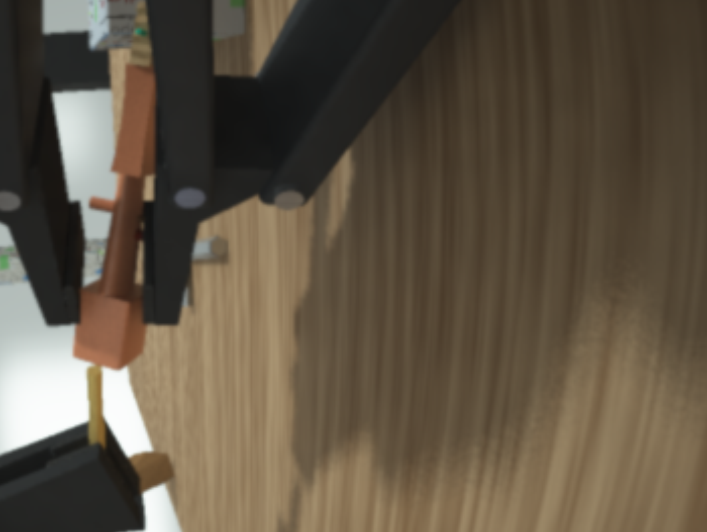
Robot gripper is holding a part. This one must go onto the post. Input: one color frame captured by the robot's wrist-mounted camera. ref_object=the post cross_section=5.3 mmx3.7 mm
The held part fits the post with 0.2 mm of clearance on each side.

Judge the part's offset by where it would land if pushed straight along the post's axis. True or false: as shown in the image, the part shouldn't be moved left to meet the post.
False
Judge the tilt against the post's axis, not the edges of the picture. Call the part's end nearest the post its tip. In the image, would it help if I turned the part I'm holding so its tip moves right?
Yes
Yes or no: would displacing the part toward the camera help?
No
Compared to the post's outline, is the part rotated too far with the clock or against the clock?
with
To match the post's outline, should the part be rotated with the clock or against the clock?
against
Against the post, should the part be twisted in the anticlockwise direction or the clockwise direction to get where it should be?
anticlockwise
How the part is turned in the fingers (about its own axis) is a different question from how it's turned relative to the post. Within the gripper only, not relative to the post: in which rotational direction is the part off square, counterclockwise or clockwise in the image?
Clockwise
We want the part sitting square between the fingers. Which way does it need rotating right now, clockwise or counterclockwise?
It needs rotating counterclockwise, by 22°.
